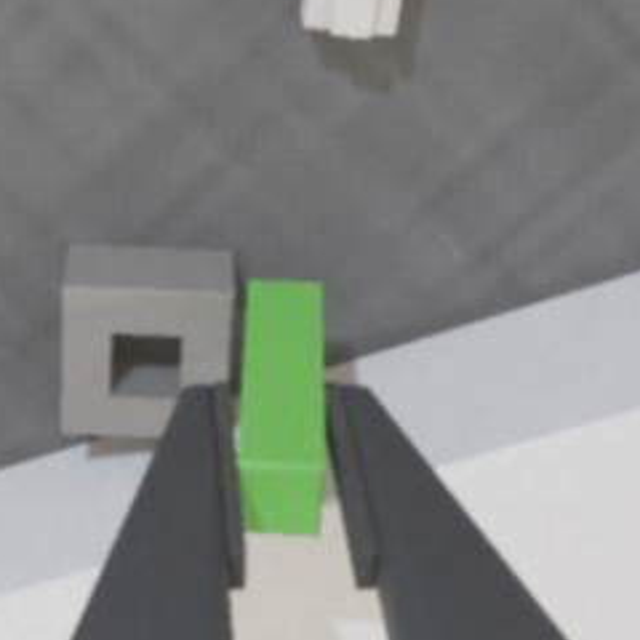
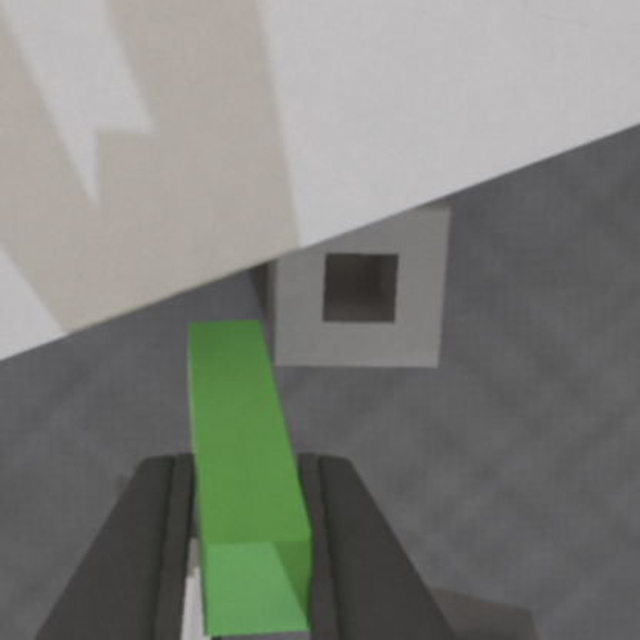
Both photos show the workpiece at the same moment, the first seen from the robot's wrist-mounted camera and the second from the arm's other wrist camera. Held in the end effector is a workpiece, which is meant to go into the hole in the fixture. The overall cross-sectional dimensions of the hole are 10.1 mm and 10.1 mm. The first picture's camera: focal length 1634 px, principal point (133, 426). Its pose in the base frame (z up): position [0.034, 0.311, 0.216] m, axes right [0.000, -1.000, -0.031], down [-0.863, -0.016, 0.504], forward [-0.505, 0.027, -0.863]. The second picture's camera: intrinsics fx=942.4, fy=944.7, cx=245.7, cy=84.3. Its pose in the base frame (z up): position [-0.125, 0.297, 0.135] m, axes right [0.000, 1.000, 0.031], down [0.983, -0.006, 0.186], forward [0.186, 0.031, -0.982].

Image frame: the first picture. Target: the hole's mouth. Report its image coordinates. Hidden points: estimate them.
(145, 366)

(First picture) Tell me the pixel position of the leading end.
(283, 312)

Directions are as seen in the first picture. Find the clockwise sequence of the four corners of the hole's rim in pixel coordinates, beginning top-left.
(110, 333), (183, 336), (180, 399), (108, 396)

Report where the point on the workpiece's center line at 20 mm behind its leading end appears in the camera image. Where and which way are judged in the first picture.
(281, 384)

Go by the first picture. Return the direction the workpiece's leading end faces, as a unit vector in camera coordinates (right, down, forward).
[0.09, -0.52, 0.85]

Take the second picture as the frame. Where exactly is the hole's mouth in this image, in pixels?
(360, 288)

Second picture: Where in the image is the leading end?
(223, 353)

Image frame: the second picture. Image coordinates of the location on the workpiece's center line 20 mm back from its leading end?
(234, 430)

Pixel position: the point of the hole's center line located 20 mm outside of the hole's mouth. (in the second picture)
(386, 357)

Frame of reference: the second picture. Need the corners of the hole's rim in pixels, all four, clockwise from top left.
(325, 252), (399, 253), (394, 323), (321, 322)

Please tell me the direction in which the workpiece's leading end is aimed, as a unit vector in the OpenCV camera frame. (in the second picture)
[-0.09, -0.17, 0.98]

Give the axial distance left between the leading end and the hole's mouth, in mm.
0.5

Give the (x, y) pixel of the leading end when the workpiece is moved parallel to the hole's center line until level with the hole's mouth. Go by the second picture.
(223, 351)

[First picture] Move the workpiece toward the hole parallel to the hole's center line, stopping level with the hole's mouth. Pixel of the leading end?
(283, 310)

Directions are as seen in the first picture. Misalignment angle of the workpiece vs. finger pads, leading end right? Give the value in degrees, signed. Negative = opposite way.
5

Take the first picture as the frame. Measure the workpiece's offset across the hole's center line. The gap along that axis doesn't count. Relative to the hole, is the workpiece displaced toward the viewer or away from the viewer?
Toward the viewer

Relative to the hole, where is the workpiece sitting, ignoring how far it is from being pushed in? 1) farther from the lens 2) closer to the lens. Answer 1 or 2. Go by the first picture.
2

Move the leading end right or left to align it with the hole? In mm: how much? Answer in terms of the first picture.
19.2 mm left

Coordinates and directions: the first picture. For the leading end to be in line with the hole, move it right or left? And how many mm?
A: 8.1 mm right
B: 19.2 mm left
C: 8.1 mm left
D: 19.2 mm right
B

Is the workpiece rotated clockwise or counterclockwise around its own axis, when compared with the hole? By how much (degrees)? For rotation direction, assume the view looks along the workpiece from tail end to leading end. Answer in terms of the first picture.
2 degrees counterclockwise
